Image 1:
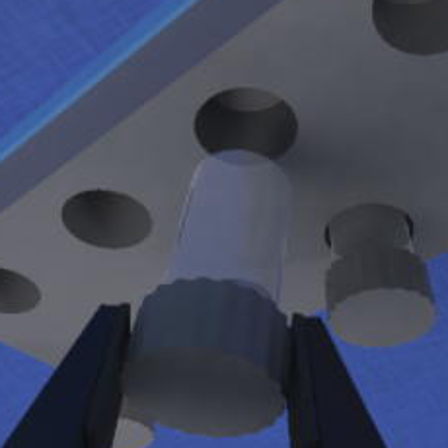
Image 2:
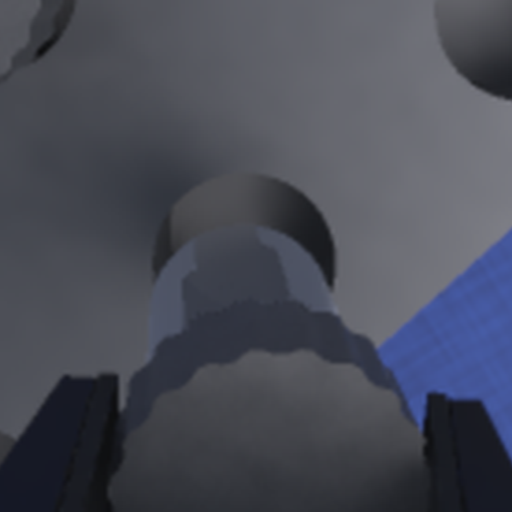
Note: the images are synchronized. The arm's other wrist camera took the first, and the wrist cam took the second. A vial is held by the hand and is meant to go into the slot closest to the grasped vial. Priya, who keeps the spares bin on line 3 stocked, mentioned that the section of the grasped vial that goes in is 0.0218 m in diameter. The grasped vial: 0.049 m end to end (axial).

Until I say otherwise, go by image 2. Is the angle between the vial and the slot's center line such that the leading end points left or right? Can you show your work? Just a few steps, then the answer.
Leading end at (240, 309)
30 mm back along its center line: (257, 411)
If it were straight, that would be at (223, 395)
The difference has a component of 33.1 px right
At about 10.27 px/mm, that's 33.1 / 10.27 = 3.2 mm
Its tail end leans asin(3.2 / 30) = 6° that way, so its leading end points left
=> Left
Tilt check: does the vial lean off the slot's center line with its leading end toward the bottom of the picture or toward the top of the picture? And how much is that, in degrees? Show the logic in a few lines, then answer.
Leading end at (240, 309)
30 mm back along its center line: (257, 411)
If it were straight, that would be at (223, 395)
The difference has a component of 17.2 px toward the bottom of the picture
At about 10.01 px/mm, that's 17.2 / 10.01 = 1.7 mm
Its tail end leans asin(1.7 / 30) = 3° that way, so its leading end points toward the top of the picture
=> Up, 3 degrees
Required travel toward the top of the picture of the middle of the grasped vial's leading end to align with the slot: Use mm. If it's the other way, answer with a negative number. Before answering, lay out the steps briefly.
Leading end at (240, 309), slot at (244, 263)
Gap along the axis ≈ 19.9 mm
Pushed straight in, it lands at (247, 269)
Its miss has a component of 6.2 px toward the bottom of the picture
Scale that way ≈ 7.15 px/mm
Offset = 6.2 / 7.15 = 0.9 mm
=> 0.9
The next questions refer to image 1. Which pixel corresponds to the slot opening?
(245, 128)
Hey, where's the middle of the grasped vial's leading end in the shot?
(242, 185)
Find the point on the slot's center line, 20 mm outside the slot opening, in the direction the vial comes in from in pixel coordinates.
(244, 188)
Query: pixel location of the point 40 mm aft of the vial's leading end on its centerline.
(211, 344)
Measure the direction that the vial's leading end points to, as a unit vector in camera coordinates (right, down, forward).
[0.12, -0.62, 0.78]
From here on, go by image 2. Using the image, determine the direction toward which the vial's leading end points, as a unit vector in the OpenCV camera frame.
[-0.15, -0.13, 0.98]
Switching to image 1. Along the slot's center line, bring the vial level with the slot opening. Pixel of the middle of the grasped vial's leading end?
(244, 126)
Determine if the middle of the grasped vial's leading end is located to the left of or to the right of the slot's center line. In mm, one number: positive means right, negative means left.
-0.4
